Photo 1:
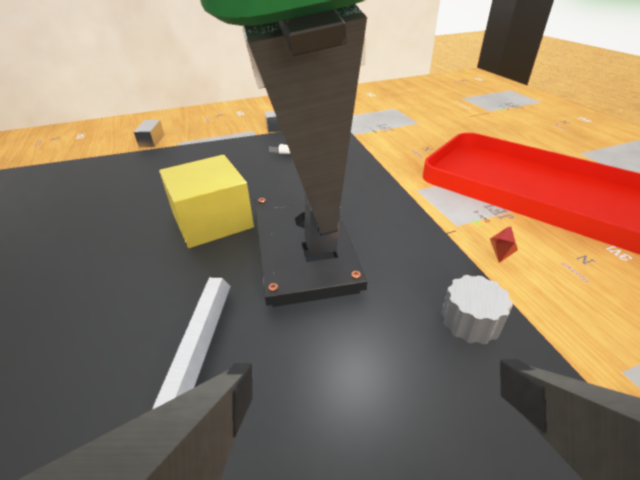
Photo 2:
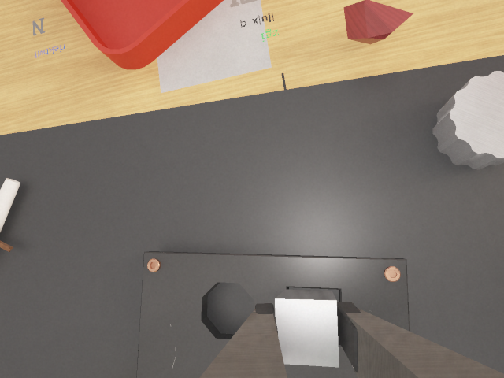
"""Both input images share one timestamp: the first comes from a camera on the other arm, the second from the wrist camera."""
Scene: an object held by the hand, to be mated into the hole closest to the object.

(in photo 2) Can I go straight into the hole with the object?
No. Swing the object's rear end 3 degrees down in the image, pivoting on its tip. Shift the object 1.7 mm right and 1.1 mm down in the image. Then guide it straight in.
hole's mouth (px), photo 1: [319, 249]
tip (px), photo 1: [320, 244]
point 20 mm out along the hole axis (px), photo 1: [318, 224]
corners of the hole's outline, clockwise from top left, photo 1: [301, 242], [331, 238], [337, 257], [306, 261]
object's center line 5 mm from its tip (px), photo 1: [320, 238]
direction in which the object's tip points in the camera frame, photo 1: [-0.04, 0.78, 0.62]
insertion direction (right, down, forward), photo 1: [0.02, 0.78, 0.62]
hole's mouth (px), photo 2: [313, 315]
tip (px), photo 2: [308, 314]
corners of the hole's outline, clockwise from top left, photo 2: [287, 287], [340, 289], [340, 345], [287, 341]
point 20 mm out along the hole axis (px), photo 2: [312, 328]
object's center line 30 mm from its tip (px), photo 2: [306, 329]
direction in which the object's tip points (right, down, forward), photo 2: [0.18, 0.19, 0.96]
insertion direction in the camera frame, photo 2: [0.19, 0.14, 0.97]
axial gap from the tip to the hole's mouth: 2.8 mm
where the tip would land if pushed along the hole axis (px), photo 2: [308, 312]
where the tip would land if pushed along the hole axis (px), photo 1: [320, 247]

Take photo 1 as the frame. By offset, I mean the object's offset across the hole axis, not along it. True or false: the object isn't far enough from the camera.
False

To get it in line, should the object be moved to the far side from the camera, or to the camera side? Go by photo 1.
To the camera side, 1.8 mm.
